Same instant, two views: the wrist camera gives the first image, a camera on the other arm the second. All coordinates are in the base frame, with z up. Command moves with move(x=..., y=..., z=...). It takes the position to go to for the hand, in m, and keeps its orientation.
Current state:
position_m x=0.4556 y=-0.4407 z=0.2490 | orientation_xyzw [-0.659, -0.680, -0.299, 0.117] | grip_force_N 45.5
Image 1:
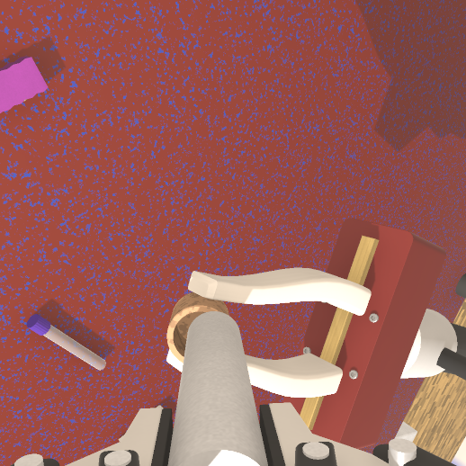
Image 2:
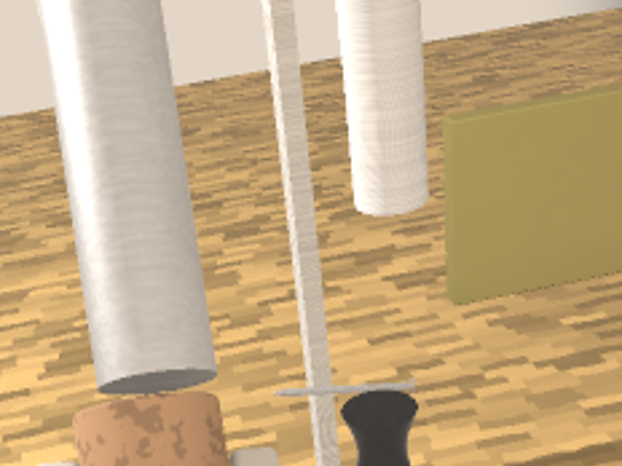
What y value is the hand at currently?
-0.4407 m
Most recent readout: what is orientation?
[-0.659, -0.680, -0.299, 0.117]
